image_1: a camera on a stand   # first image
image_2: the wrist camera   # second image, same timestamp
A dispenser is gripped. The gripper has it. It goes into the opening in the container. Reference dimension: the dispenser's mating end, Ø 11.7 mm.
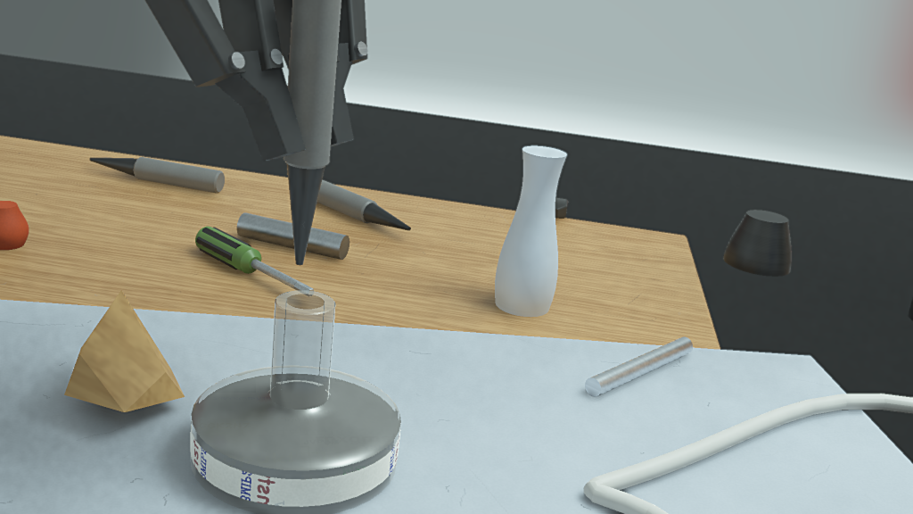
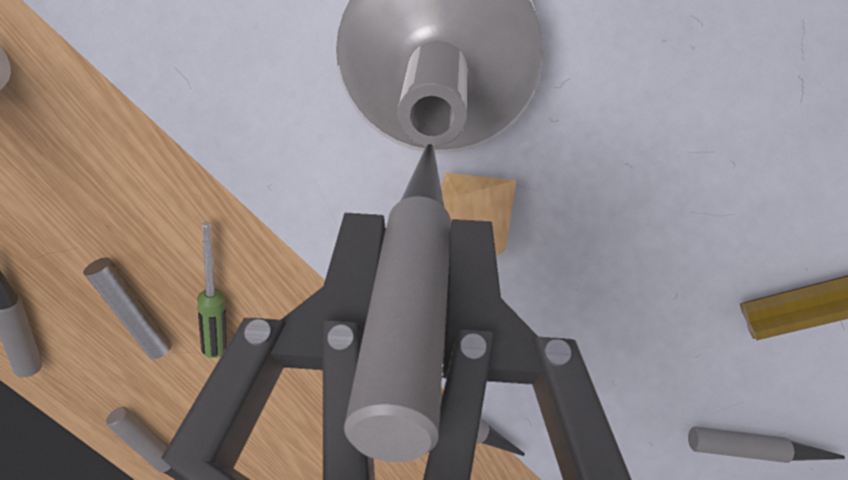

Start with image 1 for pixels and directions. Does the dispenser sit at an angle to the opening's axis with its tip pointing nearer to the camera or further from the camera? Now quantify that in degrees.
0 degrees
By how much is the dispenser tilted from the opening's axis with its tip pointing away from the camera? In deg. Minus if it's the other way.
0
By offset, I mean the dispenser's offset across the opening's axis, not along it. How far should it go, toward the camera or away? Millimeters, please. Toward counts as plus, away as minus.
+2.0 mm
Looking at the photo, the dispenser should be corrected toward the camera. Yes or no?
Yes
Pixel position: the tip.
(299, 263)
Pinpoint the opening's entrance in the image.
(305, 301)
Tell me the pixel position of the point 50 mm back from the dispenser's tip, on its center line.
(309, 107)
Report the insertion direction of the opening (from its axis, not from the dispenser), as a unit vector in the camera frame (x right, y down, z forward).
[-0.11, 0.93, 0.34]
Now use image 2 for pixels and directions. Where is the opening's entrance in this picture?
(431, 116)
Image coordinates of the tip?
(429, 147)
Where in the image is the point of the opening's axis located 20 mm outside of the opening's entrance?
(427, 151)
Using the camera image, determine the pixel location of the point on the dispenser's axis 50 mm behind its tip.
(413, 271)
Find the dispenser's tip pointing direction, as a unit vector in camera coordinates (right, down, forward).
[0.07, -0.61, 0.79]
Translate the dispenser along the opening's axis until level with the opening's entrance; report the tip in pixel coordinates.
(432, 127)
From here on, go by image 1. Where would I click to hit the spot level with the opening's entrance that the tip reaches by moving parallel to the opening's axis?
(297, 298)
